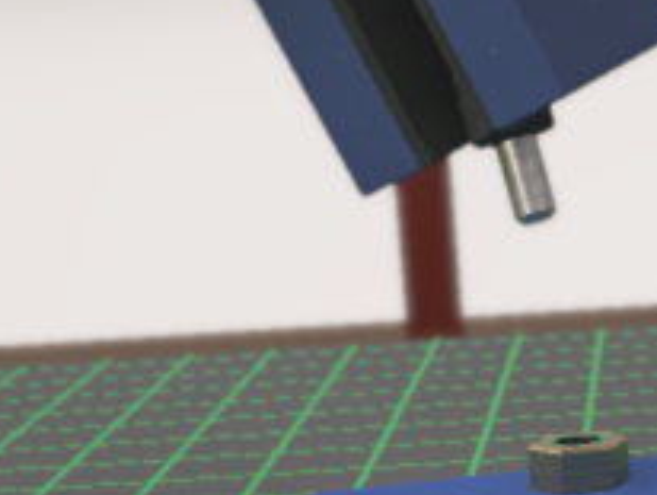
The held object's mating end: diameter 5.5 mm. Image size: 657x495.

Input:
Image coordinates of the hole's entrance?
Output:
[577, 440]
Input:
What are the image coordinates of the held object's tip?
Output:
[538, 221]
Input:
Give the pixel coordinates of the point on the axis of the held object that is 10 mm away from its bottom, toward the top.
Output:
[516, 143]
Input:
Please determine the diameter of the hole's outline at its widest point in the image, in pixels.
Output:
47 px
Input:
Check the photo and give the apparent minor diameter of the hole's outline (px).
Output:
9 px
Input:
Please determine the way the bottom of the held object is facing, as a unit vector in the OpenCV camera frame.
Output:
[0.27, 0.96, -0.05]
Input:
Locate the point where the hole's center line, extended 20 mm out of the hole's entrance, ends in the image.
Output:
[566, 282]
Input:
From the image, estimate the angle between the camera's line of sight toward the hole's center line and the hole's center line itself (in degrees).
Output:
79 deg
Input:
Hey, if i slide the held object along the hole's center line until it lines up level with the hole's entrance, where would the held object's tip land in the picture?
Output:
[554, 444]
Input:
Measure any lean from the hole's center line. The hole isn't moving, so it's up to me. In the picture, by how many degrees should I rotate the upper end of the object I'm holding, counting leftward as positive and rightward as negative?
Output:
-11°
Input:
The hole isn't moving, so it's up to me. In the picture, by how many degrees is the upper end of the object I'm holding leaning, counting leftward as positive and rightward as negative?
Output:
11°
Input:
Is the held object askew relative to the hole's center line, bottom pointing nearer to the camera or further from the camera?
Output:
nearer
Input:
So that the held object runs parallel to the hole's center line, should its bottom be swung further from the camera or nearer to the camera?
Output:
further
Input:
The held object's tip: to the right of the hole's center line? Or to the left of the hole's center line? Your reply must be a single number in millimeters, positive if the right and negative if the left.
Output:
-2.9
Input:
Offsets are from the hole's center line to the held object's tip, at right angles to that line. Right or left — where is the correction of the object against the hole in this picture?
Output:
Right
